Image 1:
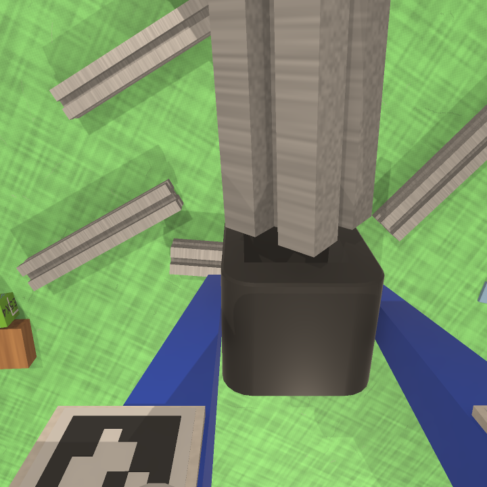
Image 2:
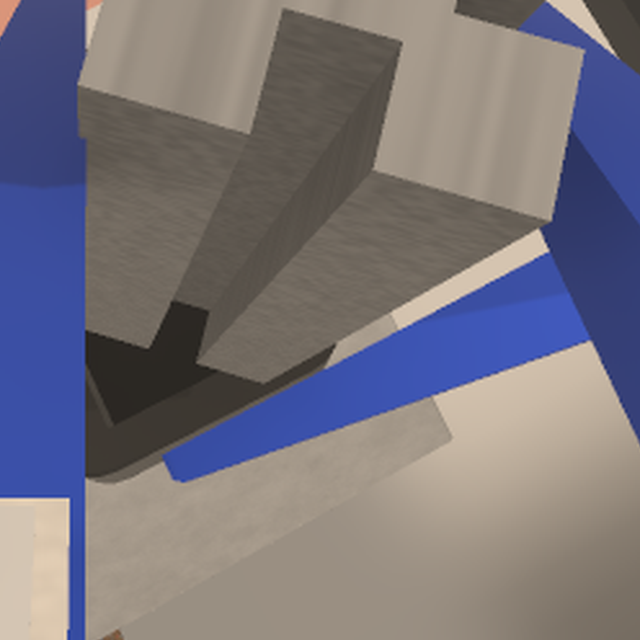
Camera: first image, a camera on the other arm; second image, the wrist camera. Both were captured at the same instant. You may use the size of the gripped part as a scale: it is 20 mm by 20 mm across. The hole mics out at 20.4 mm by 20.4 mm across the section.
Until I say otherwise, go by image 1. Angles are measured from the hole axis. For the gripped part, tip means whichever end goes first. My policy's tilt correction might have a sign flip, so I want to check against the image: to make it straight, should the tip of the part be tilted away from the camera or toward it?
The tip should be tilted toward the camera.
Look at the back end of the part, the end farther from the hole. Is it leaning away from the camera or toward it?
Toward it
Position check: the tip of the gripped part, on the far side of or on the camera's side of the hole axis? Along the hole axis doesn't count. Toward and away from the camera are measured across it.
camera's side
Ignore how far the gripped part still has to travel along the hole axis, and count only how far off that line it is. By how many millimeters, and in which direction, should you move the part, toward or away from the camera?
5.9 mm away from the camera
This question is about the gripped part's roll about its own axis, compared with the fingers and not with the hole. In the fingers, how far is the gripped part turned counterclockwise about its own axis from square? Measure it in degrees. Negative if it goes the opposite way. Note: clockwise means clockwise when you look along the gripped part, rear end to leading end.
-16
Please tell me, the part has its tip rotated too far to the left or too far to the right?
Too far to the right.
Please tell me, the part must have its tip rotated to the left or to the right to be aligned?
To the left.
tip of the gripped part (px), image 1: (298,221)
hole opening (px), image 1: (292,241)
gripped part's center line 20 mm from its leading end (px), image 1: (299,115)
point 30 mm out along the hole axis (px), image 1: (300,91)
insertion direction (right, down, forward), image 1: [-0.01, 0.91, 0.41]
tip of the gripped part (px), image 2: (197,263)
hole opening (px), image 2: (151,299)
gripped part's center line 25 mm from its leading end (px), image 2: (213,231)
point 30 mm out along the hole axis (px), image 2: (136,259)
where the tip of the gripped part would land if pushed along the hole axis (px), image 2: (198,272)
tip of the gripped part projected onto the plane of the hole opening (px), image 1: (296,253)
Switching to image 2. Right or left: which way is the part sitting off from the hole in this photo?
right
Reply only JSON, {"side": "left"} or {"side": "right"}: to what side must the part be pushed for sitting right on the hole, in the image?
{"side": "left"}
